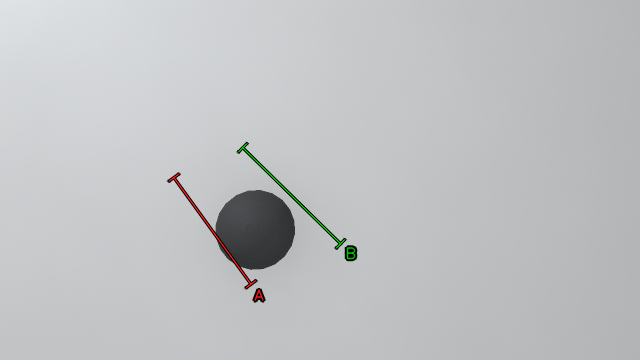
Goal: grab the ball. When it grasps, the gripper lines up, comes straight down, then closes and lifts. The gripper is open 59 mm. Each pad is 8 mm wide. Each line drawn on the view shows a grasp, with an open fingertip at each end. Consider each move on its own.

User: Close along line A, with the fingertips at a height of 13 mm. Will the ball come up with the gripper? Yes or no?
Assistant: No

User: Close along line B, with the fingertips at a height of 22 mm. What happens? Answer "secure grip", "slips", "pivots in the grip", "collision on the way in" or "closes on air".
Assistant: closes on air
